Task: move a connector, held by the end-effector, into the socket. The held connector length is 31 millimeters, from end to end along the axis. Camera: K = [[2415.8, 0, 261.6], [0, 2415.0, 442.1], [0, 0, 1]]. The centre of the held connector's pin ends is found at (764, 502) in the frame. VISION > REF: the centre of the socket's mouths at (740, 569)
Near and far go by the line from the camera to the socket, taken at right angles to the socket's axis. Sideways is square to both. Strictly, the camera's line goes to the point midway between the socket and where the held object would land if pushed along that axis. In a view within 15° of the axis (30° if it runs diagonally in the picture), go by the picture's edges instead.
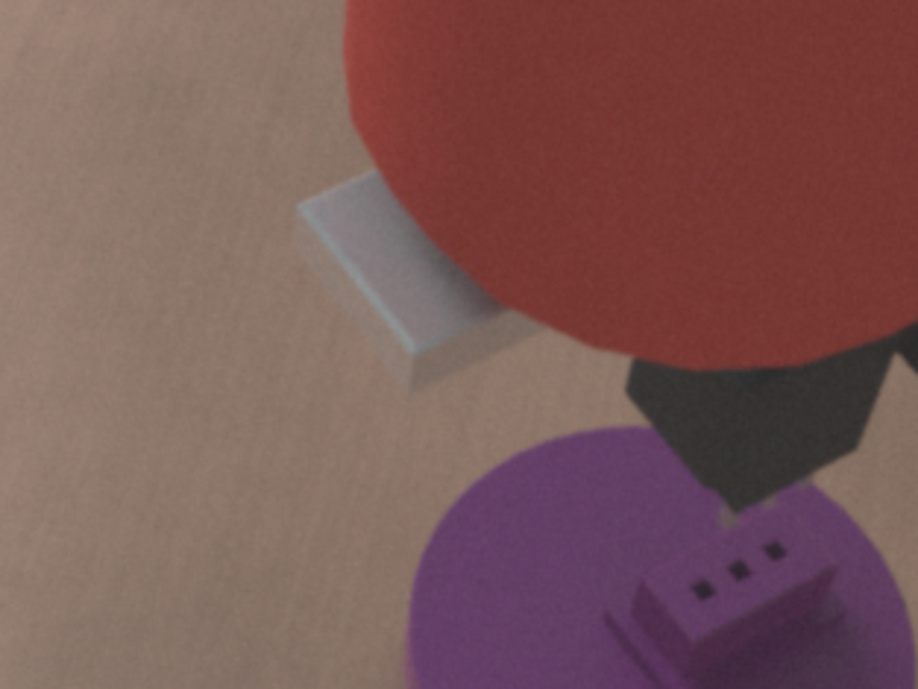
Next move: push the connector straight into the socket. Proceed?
Yes. It's lined up and straight, so push it straight in.
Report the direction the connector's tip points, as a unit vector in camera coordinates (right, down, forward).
[-0.02, 0.57, 0.82]
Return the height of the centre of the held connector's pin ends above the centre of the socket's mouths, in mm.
14 mm
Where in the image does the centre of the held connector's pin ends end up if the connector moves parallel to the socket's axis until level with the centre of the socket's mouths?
(741, 569)
